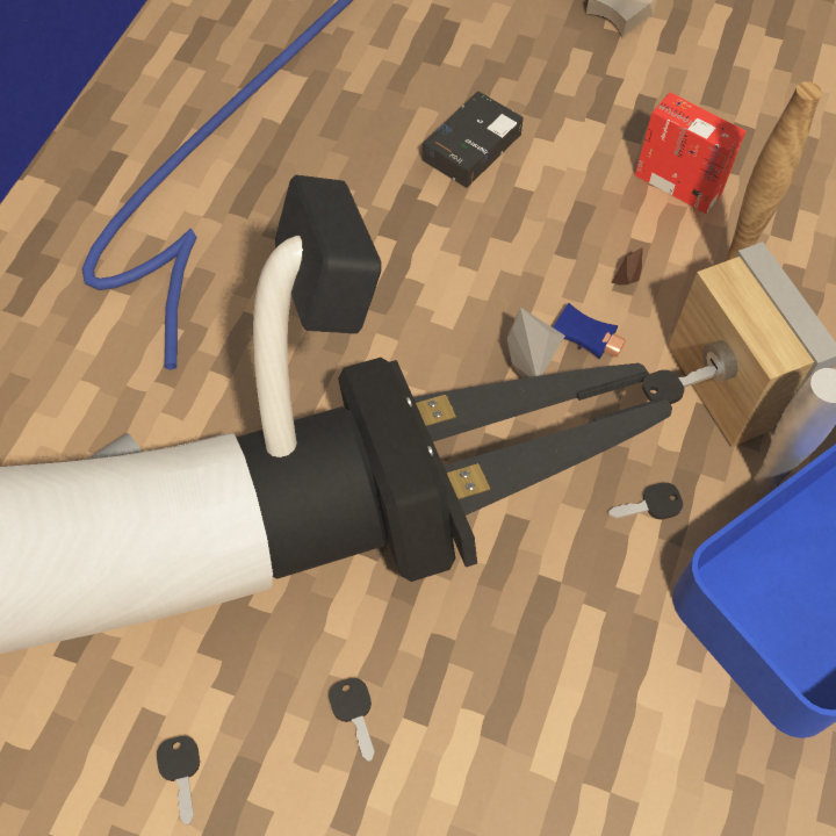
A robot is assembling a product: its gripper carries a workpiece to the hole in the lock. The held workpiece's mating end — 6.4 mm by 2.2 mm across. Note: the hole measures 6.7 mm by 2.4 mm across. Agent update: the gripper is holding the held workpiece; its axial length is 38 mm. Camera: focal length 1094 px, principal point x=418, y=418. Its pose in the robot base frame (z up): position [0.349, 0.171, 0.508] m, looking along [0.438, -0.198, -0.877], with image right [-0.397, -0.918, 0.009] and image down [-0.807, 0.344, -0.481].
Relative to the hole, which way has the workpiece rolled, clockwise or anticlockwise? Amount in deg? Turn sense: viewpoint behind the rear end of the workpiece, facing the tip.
Hard to tell from this view: probably between 2 degrees clockwise and 40 degrees anticlockwise. A closer look or another angle would help.
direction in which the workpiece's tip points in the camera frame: [0.93, -0.33, 0.19]
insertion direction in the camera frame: [0.92, -0.34, 0.20]
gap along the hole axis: 0.2 mm

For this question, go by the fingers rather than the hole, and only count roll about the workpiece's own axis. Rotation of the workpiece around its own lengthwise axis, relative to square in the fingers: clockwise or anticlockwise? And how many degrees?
Hard to tell from this view: somewhere between 40 degrees clockwise and 2 degrees anticlockwise. A closer look or another angle would help.
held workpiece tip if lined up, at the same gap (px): x=713, y=363
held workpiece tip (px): x=715, y=369

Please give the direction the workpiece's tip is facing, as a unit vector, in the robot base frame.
[-0.02, -1.00, 0.00]
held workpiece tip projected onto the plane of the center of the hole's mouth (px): x=715, y=369

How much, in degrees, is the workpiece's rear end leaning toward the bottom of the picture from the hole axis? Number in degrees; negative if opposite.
-1
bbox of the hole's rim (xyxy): [709, 357, 717, 370]
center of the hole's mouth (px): x=713, y=363

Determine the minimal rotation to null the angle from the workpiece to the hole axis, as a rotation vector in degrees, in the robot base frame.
[0, 0, 1]

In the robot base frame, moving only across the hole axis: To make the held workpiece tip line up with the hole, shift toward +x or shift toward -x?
+x

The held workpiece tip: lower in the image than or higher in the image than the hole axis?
lower

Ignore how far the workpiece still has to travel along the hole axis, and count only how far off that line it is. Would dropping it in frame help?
No
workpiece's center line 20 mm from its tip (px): x=679, y=382
